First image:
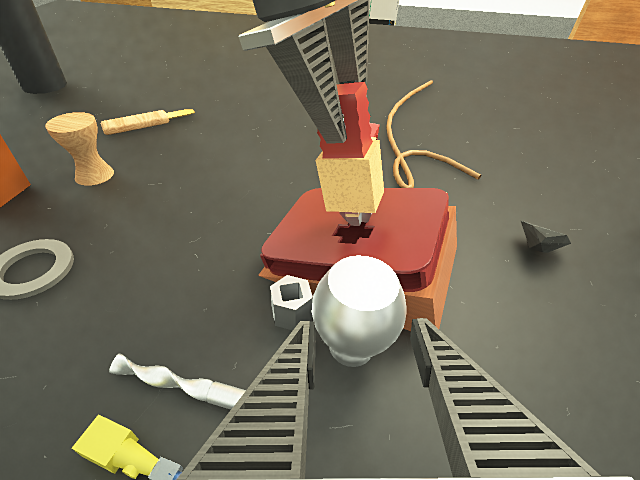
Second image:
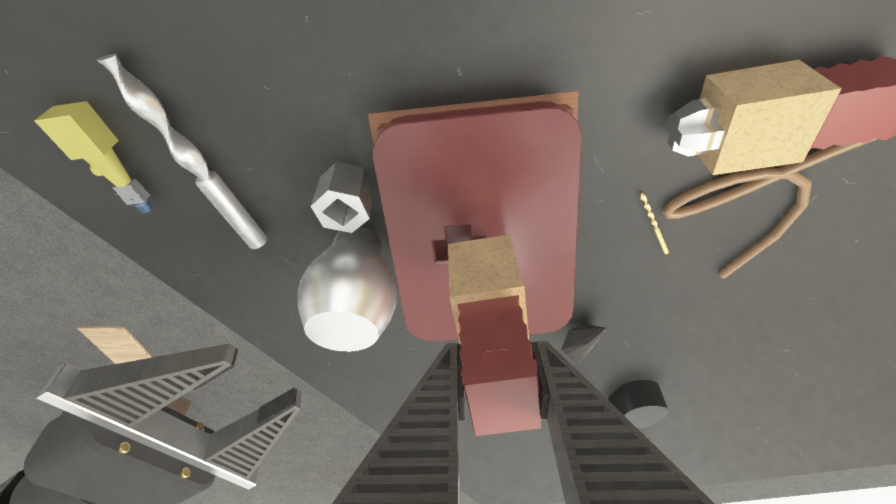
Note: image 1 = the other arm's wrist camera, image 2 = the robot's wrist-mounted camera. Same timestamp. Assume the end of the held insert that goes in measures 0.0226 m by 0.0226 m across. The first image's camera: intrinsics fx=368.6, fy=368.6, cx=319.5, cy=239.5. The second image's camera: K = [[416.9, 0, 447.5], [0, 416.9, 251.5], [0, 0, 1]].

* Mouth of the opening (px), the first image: (353, 230)
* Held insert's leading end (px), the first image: (358, 219)
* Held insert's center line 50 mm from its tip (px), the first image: (348, 153)
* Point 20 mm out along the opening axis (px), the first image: (347, 206)
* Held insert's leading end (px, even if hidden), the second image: (480, 253)
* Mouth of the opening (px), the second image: (460, 250)
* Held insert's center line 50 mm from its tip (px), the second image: (491, 321)
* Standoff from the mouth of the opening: 2.9 mm
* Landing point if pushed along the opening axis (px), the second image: (480, 250)
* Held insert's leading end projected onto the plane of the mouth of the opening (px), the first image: (358, 222)

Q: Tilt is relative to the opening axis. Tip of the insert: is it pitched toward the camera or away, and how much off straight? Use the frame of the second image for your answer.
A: Toward, 3°

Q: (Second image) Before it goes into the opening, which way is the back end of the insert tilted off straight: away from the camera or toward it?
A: The back end is tilted 3° away from the camera.

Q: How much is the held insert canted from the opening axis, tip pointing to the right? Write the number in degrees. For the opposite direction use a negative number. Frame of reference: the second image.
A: -1

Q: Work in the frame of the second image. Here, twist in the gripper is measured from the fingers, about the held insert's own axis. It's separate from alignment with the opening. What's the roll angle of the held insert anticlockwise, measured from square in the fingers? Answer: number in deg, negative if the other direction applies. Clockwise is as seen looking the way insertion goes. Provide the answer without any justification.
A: +7

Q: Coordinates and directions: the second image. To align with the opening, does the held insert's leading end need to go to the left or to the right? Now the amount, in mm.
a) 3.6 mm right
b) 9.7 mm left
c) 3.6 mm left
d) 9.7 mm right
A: b

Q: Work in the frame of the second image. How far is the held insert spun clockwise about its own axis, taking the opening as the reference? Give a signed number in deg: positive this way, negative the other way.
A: -4

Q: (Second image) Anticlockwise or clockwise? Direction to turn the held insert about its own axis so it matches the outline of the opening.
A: Clockwise
